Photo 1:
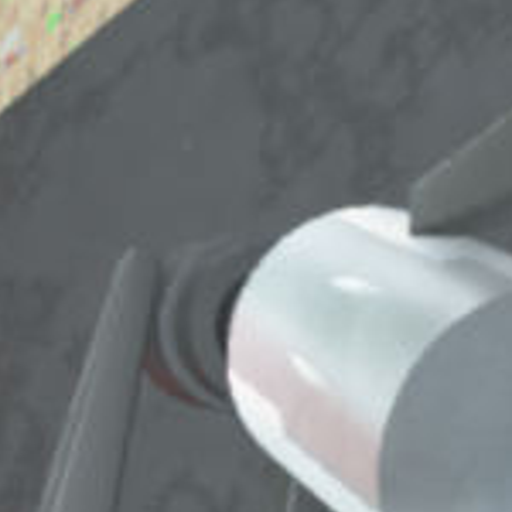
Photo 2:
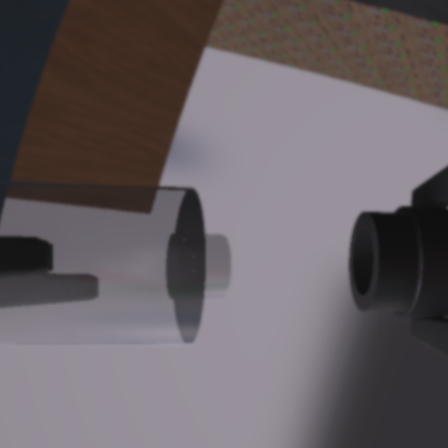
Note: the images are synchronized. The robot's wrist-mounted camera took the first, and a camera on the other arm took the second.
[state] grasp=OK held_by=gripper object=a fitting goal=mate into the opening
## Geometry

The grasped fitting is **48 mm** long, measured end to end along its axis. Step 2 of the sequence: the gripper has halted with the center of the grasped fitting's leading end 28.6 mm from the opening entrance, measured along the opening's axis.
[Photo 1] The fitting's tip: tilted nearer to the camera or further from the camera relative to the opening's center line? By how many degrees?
2° further
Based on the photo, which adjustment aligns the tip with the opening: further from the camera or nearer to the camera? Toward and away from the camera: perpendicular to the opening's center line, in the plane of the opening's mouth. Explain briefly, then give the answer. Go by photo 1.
Photo 1: tip at (341, 333), opening at (268, 326)
Photo 2: tip at (222, 266), opening at (362, 261)
Let g be the gap along the axis, d the offset away from photo 1's camera, and s the offset downward in photo 1
s ≈ 0.4 mm
In photo 1 it looks 8.0 mm out along the axis: 0.33 g + 0.94 d = 8.0
In photo 2 it looks 27.1 mm out along the axis: 0.95 g + 0.05 d - 0.29 s = 27.1
Solving: g = 28.7 mm, d = -1.6 mm
Answer: Further
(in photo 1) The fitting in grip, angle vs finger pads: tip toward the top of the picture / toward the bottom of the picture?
Up
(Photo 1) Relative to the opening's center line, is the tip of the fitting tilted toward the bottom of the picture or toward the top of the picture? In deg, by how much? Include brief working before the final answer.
Tip at (341, 333)
30 mm back along its center line: (451, 402)
If it were straight, that would be at (465, 339)
The difference has a component of 62.8 px toward the bottom of the picture
At about 10.97 px/mm, that's 62.8 / 10.97 = 5.7 mm
Its tail end leans asin(5.7 / 30) = 11° that way, so its tip points toward the top of the picture
Answer: 11° up
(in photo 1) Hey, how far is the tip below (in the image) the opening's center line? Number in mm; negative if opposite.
0.4
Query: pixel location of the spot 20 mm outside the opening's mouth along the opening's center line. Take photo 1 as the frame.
(326, 328)
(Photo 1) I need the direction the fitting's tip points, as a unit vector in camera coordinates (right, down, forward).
[-0.42, -0.25, 0.87]
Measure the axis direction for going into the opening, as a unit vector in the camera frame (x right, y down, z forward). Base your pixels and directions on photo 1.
[-0.46, -0.07, 0.89]
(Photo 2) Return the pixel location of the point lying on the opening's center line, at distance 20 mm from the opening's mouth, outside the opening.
(265, 259)
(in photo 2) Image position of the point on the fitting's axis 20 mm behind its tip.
(120, 265)
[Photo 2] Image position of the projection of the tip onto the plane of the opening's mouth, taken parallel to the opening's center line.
(363, 268)
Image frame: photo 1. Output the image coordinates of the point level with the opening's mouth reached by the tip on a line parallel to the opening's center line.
(256, 328)
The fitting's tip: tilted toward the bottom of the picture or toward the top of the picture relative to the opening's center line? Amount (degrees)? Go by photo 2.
0°
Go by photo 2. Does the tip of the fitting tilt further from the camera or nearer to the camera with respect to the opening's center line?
Further
